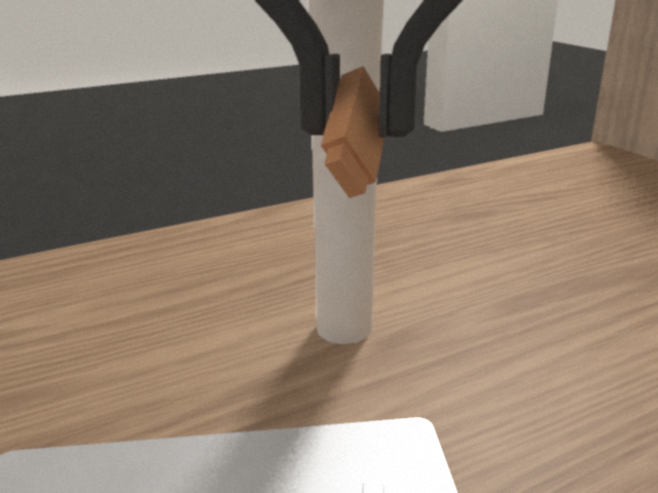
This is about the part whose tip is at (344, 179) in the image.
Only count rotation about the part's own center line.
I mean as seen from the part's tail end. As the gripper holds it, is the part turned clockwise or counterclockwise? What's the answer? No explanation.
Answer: Clockwise
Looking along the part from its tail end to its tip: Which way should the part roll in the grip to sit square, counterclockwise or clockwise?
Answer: Counterclockwise
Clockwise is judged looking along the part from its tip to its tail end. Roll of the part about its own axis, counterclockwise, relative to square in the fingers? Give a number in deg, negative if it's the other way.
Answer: 26
